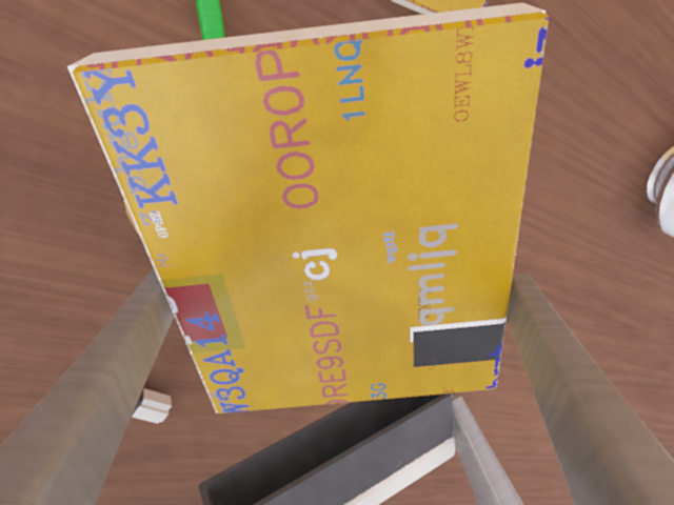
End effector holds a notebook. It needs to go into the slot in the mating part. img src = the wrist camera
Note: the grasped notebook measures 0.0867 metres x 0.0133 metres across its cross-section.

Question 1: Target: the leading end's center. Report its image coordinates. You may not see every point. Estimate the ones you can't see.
x=354, y=385
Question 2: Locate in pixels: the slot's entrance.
x=333, y=436
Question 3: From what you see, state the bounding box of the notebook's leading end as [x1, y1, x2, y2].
[218, 359, 495, 412]
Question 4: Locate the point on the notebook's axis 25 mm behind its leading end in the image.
x=346, y=329
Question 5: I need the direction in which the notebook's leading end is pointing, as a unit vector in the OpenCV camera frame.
[0.10, 0.81, 0.57]
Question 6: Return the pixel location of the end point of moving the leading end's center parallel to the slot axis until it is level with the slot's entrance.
x=361, y=431
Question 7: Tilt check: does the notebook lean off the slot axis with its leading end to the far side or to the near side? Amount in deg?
1° to the far side
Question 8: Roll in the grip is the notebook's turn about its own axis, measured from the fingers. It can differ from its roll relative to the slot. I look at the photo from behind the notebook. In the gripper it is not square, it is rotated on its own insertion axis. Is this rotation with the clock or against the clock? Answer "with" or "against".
against
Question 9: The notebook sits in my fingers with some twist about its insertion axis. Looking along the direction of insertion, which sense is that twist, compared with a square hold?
Counterclockwise
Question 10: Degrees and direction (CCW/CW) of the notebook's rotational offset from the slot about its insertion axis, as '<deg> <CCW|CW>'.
27 CW
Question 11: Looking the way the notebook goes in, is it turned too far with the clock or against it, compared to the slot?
With it
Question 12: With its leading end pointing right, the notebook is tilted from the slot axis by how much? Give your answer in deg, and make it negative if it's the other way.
0
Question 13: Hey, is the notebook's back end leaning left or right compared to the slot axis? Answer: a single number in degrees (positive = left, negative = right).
0
